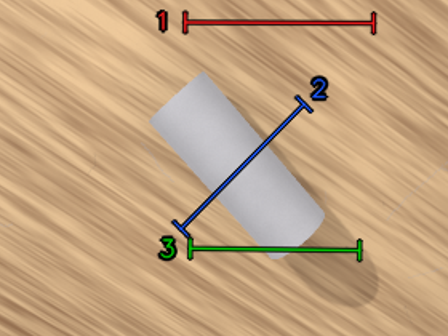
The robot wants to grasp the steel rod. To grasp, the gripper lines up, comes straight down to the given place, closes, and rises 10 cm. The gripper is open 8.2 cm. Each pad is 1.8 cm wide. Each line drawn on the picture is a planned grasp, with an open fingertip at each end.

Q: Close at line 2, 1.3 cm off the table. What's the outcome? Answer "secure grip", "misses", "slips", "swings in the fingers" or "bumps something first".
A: secure grip
